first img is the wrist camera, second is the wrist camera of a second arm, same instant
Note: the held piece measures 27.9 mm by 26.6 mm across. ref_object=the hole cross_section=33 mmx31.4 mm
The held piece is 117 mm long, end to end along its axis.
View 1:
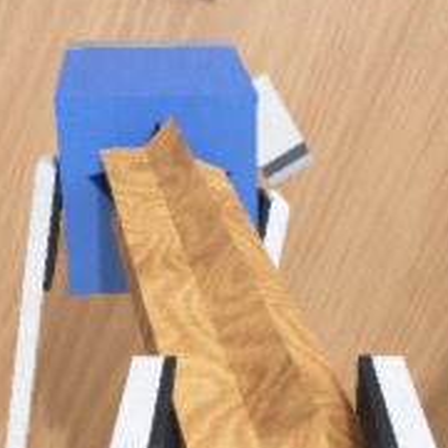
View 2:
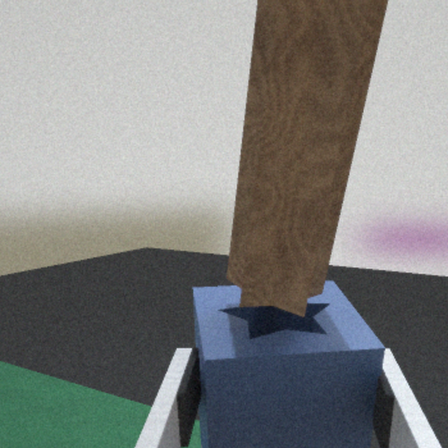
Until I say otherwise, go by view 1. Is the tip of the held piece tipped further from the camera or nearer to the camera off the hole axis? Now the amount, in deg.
5 deg nearer
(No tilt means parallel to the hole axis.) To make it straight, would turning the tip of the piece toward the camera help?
No
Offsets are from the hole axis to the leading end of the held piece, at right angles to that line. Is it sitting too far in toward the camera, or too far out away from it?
Too far in toward the camera
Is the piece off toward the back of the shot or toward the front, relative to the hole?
Toward the front
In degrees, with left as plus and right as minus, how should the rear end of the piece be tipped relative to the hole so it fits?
+6°
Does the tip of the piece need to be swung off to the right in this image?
Yes.
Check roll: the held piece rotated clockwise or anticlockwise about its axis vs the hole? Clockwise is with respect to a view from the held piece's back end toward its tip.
Clockwise
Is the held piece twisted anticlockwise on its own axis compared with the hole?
No
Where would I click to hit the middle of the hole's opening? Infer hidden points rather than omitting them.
[160, 197]
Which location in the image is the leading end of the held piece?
[158, 179]
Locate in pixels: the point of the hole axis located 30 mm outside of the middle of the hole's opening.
[165, 242]
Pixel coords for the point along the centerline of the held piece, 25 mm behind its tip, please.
[176, 223]
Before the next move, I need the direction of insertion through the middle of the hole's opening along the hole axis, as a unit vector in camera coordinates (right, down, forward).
[-0.11, -0.47, 0.88]
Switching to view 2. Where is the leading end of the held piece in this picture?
[273, 292]
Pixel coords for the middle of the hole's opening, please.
[278, 314]
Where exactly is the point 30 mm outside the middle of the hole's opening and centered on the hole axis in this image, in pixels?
[282, 202]
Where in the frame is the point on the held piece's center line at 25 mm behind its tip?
[288, 203]
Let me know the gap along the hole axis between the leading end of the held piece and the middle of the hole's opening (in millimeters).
4
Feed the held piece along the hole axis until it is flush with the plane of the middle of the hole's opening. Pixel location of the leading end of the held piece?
[273, 306]
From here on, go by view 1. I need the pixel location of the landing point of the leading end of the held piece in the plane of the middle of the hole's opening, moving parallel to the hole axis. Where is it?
[158, 173]
